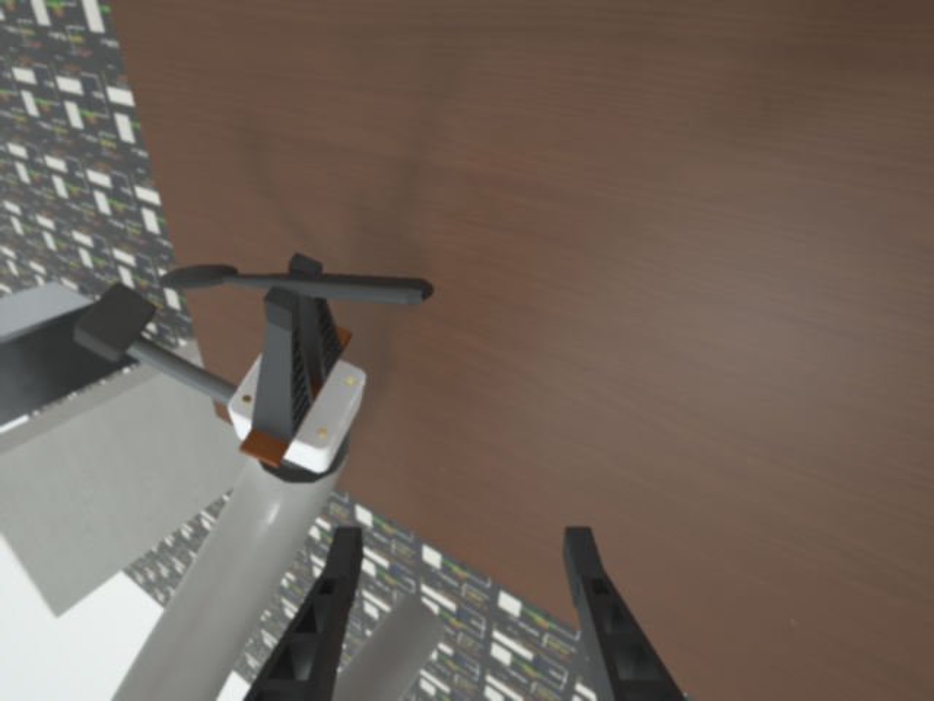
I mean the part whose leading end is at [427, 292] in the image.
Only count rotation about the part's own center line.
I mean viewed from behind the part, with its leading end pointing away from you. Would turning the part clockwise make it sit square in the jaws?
Yes
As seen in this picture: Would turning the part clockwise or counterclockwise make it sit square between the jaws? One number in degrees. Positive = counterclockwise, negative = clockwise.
26
